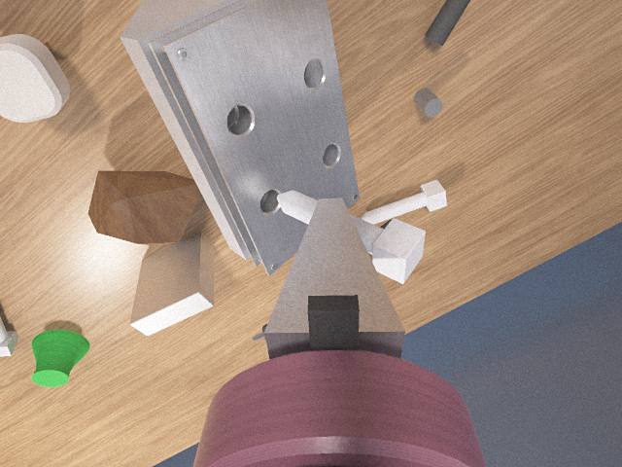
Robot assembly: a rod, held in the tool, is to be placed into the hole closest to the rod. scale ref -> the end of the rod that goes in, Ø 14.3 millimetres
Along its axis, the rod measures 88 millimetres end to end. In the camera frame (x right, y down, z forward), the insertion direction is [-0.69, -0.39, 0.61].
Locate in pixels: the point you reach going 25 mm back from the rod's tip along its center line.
(312, 212)
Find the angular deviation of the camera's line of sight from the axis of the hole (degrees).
45
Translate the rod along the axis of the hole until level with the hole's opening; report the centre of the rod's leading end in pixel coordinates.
(274, 194)
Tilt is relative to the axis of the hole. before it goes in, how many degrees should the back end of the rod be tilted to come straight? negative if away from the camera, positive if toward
+9°
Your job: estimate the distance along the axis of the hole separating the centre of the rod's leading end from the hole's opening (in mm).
3.8
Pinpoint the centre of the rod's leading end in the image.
(278, 196)
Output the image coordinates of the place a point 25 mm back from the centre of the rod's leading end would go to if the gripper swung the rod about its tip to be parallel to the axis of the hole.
(307, 211)
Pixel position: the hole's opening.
(271, 202)
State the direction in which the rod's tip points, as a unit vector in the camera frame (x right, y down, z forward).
[-0.79, -0.38, 0.48]
